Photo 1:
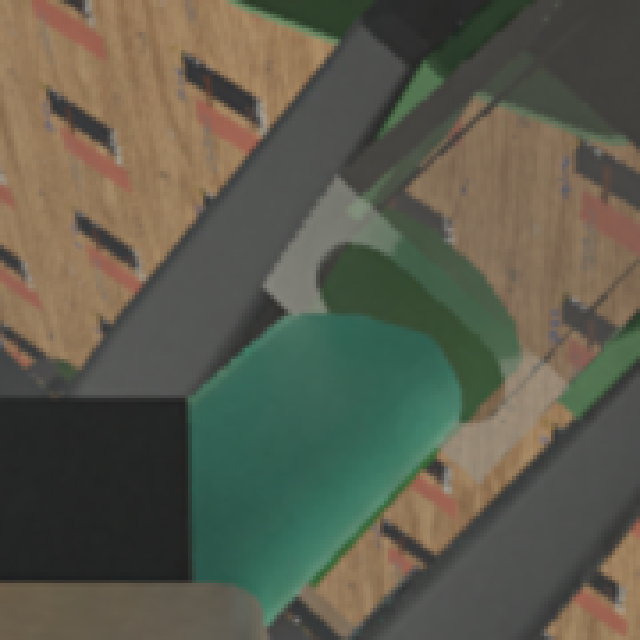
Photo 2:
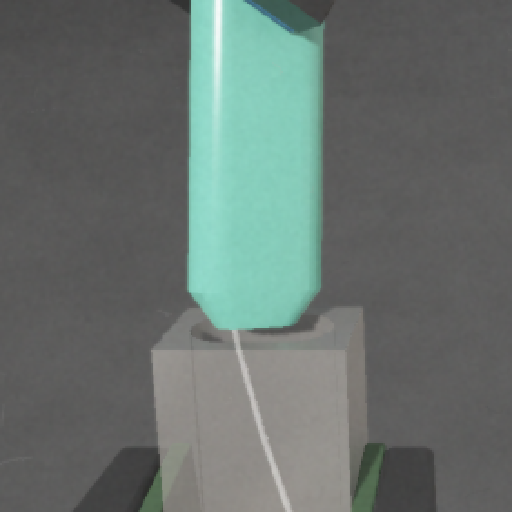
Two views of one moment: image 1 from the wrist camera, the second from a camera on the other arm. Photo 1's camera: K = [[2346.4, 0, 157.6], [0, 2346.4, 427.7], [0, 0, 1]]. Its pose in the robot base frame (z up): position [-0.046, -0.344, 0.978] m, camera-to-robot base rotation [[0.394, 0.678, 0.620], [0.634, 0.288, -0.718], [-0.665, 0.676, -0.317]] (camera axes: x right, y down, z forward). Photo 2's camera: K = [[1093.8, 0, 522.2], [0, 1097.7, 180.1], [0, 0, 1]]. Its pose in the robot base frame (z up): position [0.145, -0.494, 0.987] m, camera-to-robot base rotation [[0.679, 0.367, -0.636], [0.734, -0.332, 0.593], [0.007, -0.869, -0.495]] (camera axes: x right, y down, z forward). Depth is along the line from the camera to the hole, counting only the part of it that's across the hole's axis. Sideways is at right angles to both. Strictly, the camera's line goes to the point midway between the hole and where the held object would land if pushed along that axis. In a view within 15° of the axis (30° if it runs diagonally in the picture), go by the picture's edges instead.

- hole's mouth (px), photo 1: (409, 333)
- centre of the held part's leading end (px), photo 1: (387, 352)
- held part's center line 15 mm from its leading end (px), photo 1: (284, 450)
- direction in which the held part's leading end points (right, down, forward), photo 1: [0.50, -0.44, 0.75]
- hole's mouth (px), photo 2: (262, 327)
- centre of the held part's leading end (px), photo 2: (255, 325)
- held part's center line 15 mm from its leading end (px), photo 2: (257, 187)
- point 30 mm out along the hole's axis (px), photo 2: (247, 56)
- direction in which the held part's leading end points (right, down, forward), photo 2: [-0.01, 1.00, -0.01]
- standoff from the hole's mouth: 1 mm
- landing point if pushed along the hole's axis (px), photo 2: (256, 333)
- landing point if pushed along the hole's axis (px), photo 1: (394, 345)

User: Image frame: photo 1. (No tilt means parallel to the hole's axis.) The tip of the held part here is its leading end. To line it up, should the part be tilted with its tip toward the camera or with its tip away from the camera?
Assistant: Tilt it 13° with its tip toward the camera.

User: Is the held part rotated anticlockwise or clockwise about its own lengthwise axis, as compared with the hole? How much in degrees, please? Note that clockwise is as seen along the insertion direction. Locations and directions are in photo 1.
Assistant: anticlockwise, 31°

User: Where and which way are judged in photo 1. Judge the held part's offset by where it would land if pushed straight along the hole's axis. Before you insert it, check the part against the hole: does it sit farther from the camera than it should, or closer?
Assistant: Farther

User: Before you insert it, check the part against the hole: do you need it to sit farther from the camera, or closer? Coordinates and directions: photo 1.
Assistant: Closer

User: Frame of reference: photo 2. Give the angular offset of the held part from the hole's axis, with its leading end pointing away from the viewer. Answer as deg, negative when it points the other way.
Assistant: -12

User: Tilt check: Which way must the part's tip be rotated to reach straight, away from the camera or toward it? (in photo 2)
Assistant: The tip must be rotated 12° away from the camera.
